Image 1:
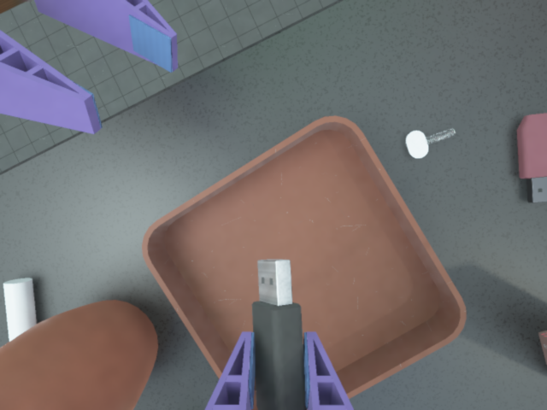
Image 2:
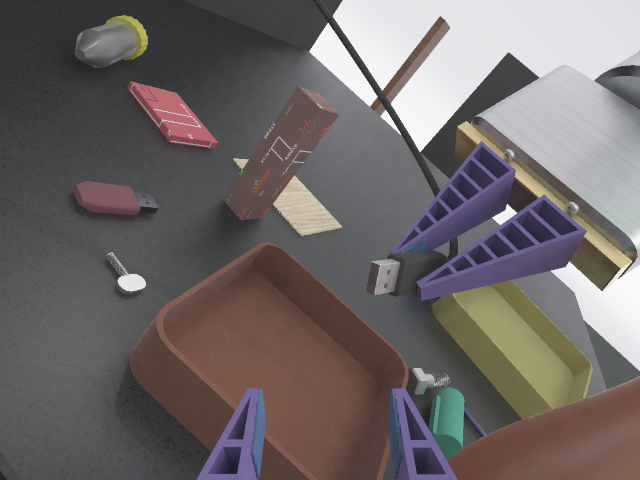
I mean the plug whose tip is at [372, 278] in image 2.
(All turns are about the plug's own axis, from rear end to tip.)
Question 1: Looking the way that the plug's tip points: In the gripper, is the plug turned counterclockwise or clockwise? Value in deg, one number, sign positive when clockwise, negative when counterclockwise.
28

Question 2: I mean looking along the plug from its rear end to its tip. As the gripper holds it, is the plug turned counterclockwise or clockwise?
clockwise

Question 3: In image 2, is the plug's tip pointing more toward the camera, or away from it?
toward
